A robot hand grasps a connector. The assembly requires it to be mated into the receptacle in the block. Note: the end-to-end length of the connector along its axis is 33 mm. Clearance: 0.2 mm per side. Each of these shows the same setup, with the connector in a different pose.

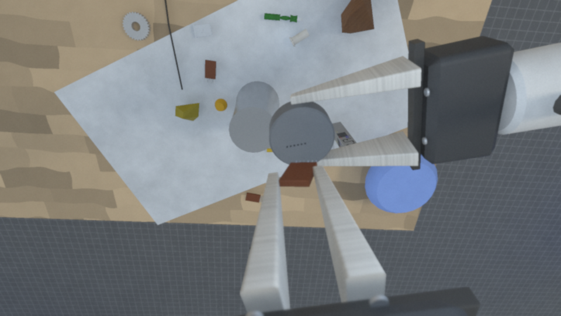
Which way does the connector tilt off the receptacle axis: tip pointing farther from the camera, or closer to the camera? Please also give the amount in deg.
13° farther
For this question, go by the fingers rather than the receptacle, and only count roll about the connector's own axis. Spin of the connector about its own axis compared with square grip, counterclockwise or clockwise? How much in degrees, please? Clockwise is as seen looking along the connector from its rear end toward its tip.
2° clockwise
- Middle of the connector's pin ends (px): (306,160)
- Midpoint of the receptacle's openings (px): (296,145)
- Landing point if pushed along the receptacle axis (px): (302,144)
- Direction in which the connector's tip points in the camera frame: [0.28, -0.35, 0.89]

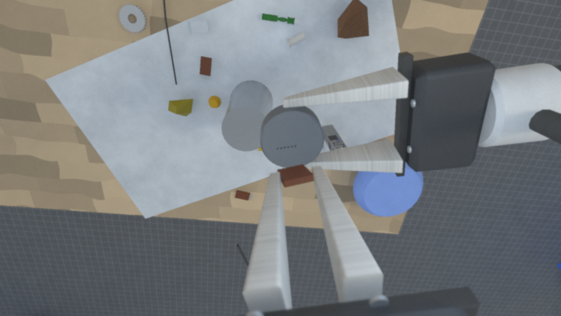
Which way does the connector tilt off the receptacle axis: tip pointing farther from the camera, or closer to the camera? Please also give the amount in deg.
20° farther
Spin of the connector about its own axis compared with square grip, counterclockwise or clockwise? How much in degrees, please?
2° counterclockwise
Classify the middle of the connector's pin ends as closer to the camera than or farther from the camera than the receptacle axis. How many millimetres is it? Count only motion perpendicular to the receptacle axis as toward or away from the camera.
0.0 mm
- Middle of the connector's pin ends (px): (288,167)
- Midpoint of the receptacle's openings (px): (286,147)
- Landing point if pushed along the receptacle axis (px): (286,147)
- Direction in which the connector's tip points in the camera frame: [-0.14, -0.18, 0.97]

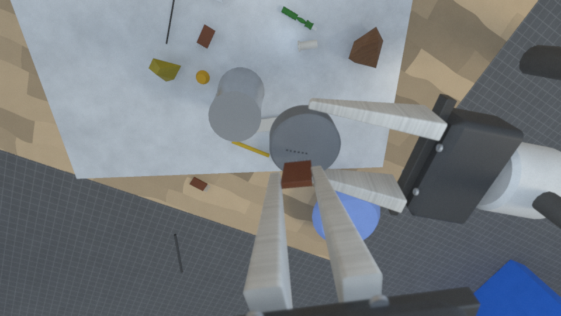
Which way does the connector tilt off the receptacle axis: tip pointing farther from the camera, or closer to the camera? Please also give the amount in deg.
10° farther
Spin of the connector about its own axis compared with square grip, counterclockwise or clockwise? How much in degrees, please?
0°
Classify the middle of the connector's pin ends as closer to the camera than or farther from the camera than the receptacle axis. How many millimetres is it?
3.3 mm farther
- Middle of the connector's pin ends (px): (298,159)
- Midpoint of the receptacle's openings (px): (296,152)
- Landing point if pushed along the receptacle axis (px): (297,156)
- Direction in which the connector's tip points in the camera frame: [0.09, -0.39, 0.92]

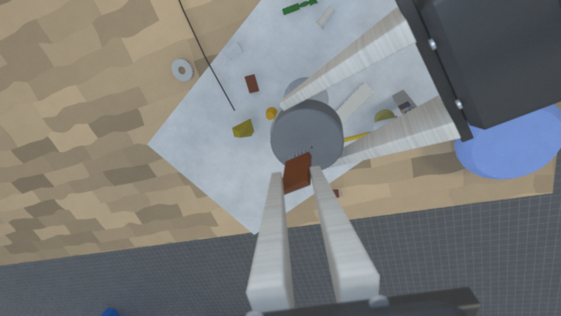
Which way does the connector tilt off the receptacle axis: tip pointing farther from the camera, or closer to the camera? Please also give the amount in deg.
2° closer
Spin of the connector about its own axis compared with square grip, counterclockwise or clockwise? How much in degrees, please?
23° counterclockwise
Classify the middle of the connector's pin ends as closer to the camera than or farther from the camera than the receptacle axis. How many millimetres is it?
0.7 mm closer
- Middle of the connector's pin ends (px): (299,152)
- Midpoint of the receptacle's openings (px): (302,151)
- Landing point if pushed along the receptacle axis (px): (299,150)
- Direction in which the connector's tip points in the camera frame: [0.11, -0.59, 0.80]

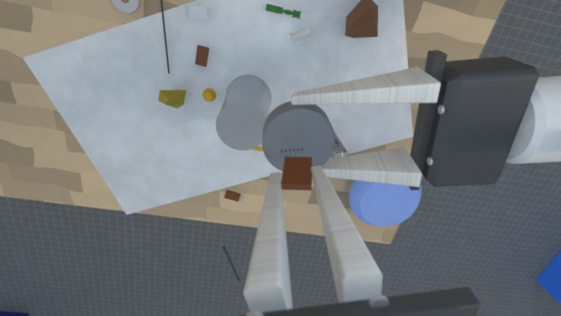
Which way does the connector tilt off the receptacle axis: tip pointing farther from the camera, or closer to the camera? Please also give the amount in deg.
1° closer
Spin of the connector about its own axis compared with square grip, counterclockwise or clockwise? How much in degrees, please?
6° clockwise
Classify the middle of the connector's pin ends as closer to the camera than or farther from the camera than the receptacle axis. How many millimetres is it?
2.0 mm farther
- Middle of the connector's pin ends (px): (299,152)
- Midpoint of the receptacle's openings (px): (291,150)
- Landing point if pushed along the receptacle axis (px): (298,152)
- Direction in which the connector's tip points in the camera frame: [0.10, -0.56, 0.82]

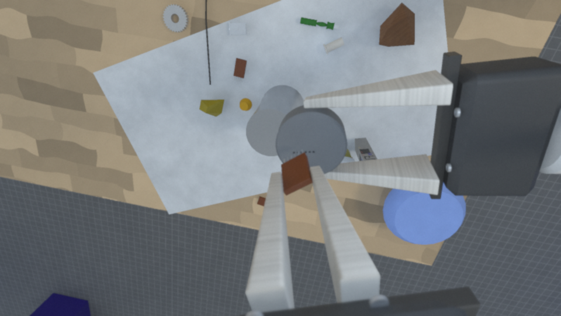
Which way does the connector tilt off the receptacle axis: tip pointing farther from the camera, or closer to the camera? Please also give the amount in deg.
1° closer
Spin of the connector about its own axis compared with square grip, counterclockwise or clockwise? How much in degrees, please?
22° counterclockwise
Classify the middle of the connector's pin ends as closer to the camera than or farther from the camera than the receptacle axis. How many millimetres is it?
0.4 mm closer
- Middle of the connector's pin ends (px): (293,154)
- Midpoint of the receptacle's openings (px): (303,152)
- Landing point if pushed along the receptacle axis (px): (293,150)
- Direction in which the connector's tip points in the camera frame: [-0.04, -0.52, 0.85]

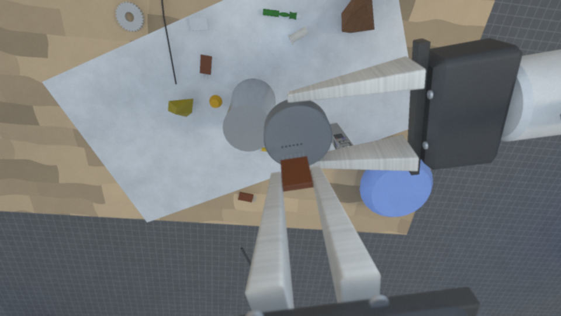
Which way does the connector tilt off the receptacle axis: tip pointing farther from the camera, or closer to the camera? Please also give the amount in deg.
0°
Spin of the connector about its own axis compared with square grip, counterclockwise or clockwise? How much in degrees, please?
0°
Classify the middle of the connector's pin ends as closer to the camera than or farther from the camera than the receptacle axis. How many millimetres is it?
0.0 mm
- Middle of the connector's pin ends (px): (293,154)
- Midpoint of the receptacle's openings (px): (291,145)
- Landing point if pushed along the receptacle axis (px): (291,145)
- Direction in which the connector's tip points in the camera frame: [-0.04, -0.52, 0.85]

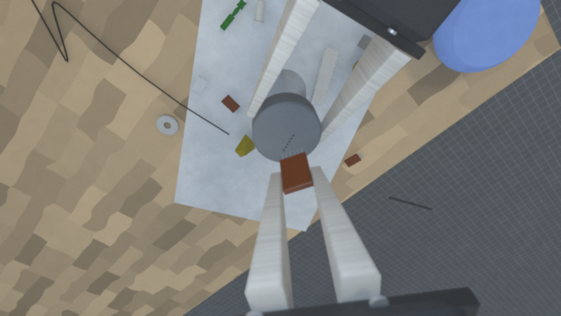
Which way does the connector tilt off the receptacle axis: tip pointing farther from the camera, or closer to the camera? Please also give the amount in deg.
2° closer
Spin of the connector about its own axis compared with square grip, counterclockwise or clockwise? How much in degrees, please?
12° counterclockwise
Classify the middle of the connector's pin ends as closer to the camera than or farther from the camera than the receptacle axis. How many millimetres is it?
1.3 mm closer
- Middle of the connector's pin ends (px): (291,151)
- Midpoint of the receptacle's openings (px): (288,143)
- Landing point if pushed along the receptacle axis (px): (289,141)
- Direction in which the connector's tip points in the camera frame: [-0.07, -0.61, 0.79]
